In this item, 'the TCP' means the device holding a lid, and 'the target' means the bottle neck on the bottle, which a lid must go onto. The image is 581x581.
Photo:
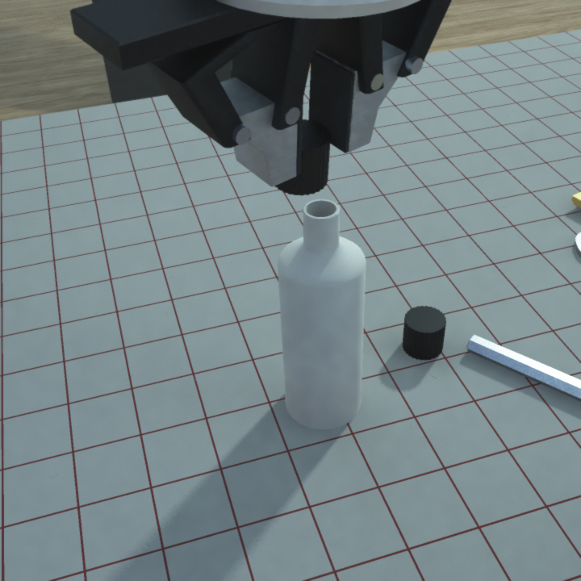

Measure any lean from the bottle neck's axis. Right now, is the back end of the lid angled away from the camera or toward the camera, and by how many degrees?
Toward the camera, 4 degrees
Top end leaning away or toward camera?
toward
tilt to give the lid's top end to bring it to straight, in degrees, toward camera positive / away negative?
-4°
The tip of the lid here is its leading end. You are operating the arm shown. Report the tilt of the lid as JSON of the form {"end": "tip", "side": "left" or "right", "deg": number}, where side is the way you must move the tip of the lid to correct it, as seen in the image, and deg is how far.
{"end": "tip", "side": "right", "deg": 3}
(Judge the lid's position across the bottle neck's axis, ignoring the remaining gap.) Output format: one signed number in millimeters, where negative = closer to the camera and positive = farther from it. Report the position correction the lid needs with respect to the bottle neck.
5.2
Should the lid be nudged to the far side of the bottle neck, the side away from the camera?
Yes
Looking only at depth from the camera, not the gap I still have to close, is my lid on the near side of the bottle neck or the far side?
It's on the near side.
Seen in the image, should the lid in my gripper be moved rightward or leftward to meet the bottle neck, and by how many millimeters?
Rightward, 6.3 mm
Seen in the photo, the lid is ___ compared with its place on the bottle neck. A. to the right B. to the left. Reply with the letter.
B
